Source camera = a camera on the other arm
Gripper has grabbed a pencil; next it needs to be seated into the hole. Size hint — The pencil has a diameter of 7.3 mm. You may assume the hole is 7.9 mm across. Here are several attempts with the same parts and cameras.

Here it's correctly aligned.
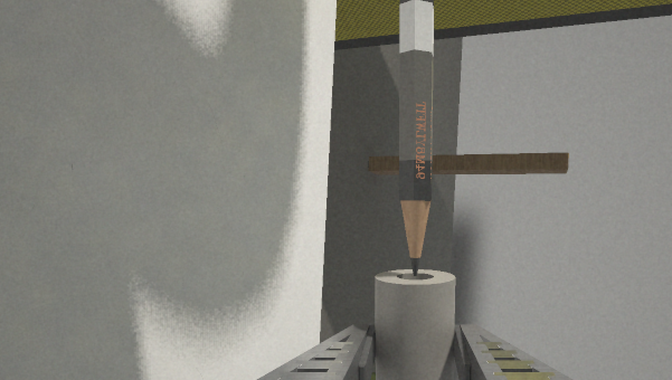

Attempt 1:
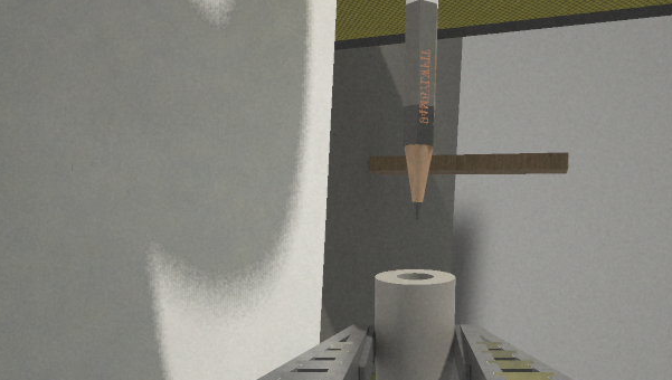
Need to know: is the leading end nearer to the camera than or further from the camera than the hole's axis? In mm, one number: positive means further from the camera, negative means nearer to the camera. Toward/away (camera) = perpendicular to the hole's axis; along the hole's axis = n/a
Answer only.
4.4
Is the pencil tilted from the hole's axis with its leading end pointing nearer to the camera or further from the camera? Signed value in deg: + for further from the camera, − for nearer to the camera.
-2
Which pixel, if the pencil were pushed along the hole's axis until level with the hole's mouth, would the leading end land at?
(416, 272)

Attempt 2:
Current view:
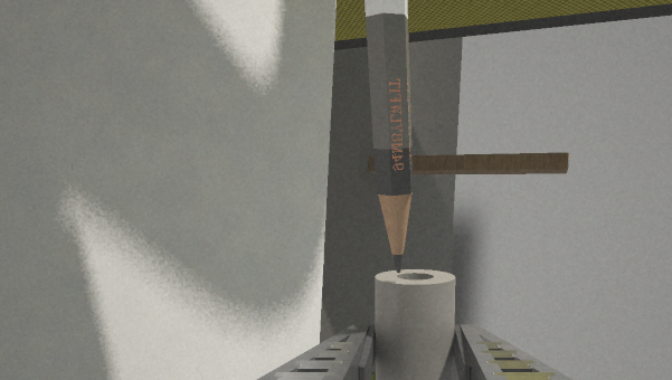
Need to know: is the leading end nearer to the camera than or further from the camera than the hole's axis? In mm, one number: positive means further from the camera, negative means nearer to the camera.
-6.5
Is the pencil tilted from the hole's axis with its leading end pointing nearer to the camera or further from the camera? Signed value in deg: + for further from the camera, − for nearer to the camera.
11
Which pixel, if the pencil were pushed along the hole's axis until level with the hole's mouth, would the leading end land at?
(398, 282)

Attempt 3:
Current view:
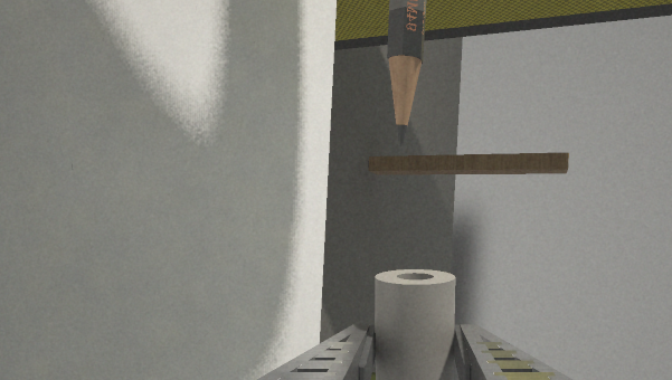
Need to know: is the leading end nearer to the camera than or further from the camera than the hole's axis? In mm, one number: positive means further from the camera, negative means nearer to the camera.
-3.3
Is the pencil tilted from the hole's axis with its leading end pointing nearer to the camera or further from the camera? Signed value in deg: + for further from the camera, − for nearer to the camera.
2
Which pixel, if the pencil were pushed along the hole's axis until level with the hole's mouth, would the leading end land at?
(400, 279)

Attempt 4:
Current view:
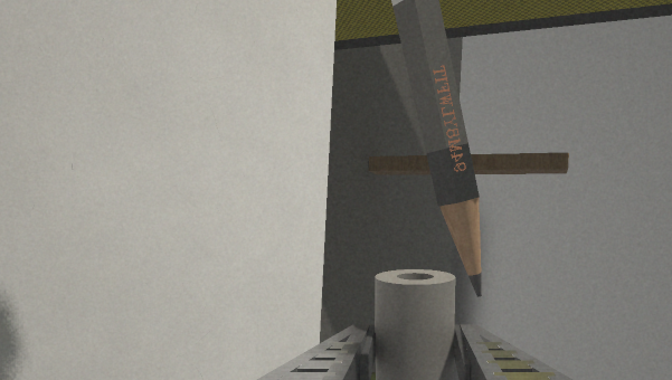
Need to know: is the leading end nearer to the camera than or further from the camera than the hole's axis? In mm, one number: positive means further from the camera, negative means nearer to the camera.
-20.5
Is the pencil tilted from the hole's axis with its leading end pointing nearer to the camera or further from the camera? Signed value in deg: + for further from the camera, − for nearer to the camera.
4
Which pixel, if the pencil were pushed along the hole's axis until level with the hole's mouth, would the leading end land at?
(479, 301)

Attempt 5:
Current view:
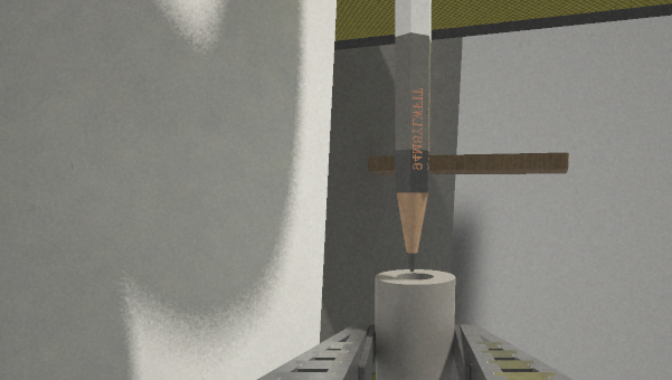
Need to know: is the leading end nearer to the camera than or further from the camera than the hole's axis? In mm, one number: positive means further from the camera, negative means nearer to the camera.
-4.0
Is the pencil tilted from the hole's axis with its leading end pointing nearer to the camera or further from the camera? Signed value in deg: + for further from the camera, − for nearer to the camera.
0
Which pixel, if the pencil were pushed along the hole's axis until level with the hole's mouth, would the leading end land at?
(411, 279)

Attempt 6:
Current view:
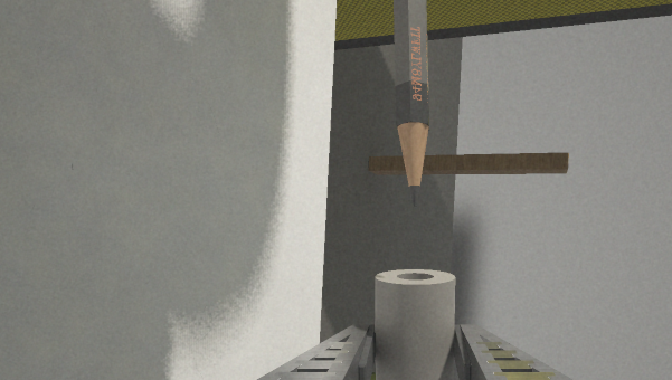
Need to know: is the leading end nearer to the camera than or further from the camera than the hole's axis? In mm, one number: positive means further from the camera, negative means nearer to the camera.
-3.7
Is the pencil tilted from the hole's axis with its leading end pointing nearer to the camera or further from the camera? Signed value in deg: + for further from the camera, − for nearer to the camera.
-10
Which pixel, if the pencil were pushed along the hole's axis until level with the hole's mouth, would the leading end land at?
(414, 279)

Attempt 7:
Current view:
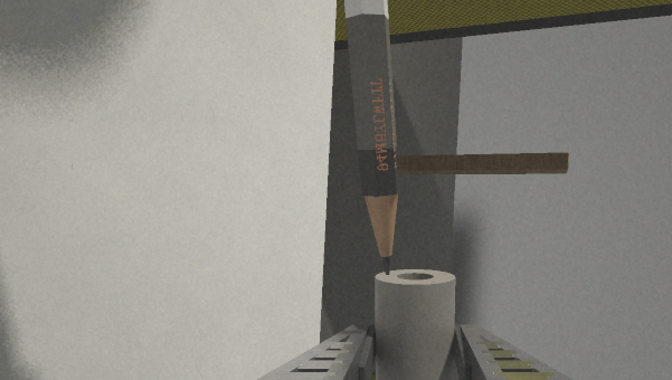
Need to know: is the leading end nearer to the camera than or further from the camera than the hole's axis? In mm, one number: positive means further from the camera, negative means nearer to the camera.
-7.3
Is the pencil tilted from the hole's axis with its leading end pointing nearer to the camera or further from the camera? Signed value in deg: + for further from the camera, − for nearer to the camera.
9
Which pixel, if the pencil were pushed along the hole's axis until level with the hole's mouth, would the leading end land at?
(387, 283)
